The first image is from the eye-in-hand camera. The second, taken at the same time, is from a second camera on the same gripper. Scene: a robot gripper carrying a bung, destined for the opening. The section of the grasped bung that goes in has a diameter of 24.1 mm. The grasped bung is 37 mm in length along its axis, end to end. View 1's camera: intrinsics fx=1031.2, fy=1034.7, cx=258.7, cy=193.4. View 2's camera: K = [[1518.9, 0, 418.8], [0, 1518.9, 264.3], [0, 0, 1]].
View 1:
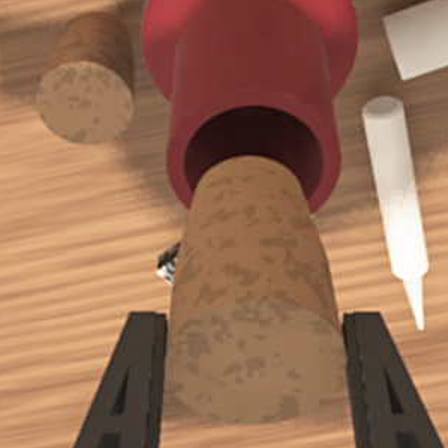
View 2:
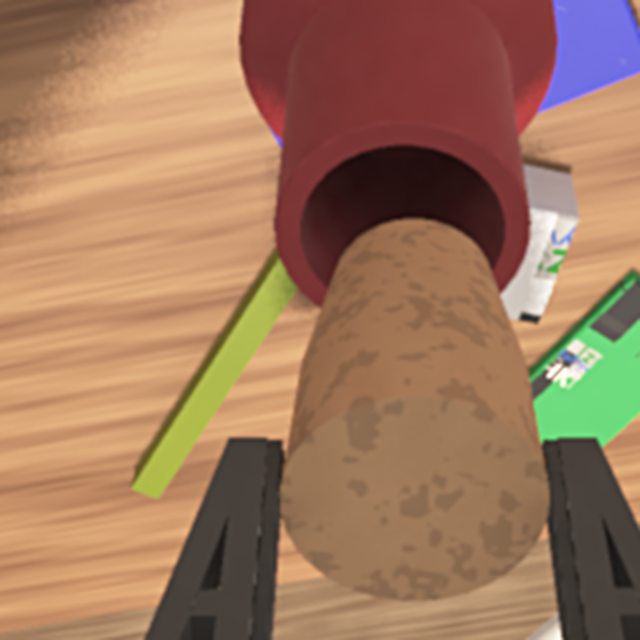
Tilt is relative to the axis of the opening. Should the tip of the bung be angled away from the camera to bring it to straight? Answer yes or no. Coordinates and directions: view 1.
yes
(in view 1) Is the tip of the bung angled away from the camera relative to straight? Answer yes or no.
no
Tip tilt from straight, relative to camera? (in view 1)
3° toward the camera.
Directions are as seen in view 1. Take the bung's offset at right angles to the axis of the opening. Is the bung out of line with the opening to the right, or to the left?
left
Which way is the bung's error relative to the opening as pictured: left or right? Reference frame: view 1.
Left
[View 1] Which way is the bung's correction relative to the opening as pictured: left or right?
Right
